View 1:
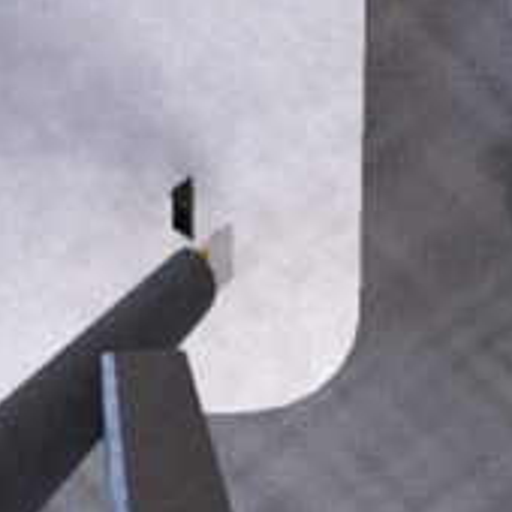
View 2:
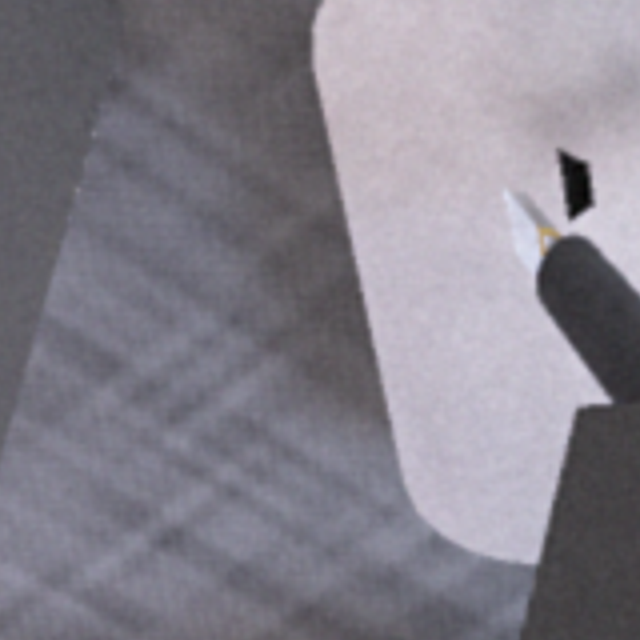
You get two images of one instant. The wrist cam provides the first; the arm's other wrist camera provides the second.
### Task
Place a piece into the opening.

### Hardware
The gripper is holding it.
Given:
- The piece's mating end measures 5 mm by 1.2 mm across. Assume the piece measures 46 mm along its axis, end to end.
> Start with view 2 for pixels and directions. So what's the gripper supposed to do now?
Tilt the piece's back end 30° left and 7° away from the camera, pivoting on its tip. Move the piece 0.0032 m right and 0.0009 m away from the camera. Then slide it straight in.
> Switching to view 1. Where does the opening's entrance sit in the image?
(182, 208)
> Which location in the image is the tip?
(226, 247)
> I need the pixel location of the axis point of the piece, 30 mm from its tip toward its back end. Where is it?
(34, 440)
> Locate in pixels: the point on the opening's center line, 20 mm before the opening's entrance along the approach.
(206, 334)
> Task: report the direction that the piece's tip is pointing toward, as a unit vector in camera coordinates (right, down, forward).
[0.52, -0.37, 0.77]
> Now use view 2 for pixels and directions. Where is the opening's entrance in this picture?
(577, 185)
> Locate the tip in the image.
(519, 215)
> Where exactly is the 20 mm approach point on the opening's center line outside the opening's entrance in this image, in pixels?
(557, 434)
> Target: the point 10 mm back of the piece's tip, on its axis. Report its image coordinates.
(600, 314)
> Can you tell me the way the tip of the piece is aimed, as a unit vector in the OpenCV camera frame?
[-0.52, -0.51, 0.69]
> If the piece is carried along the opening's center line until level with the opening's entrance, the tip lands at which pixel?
(523, 168)
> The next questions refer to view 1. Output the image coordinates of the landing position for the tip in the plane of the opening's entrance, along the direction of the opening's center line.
(220, 224)
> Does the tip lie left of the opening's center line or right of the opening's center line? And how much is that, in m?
right, 0.0027 m
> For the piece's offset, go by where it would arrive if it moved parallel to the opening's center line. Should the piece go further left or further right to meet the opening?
left
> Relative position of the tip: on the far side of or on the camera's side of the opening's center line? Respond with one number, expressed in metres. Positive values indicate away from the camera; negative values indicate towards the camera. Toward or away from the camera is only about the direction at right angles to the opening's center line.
+0.0020
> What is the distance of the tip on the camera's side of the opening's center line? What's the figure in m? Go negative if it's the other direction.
-0.0020
